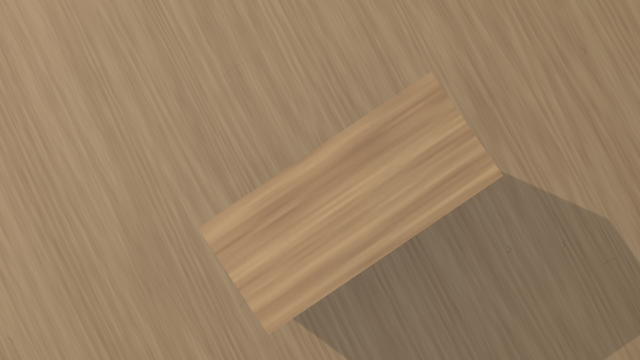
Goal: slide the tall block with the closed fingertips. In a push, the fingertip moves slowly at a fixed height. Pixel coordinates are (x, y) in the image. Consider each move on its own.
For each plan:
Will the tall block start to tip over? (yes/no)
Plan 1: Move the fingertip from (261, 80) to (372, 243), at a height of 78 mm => yes
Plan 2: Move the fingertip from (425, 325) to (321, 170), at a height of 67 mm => yes
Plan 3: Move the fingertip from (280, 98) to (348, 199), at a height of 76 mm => yes
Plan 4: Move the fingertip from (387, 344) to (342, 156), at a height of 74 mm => yes
